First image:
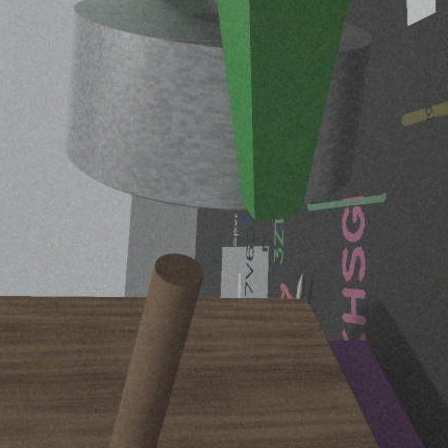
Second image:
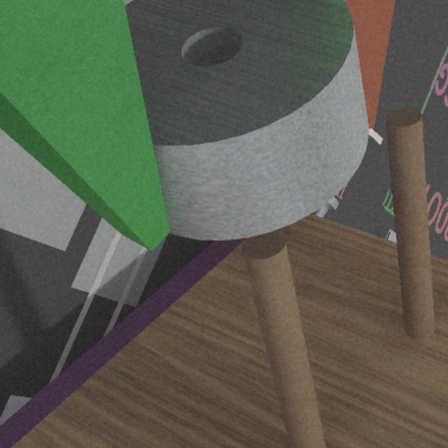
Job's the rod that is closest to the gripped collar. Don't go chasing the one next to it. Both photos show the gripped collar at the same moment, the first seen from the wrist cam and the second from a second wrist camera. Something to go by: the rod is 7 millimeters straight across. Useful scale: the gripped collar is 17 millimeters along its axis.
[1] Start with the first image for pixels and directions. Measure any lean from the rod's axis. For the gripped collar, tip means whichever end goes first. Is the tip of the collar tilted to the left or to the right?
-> The tip is tilted to the right.

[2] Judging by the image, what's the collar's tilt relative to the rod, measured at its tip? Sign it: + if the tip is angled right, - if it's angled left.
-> 8°

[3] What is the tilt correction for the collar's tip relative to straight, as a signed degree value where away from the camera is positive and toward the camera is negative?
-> +8°

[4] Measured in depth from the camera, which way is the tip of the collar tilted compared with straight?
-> Toward the camera
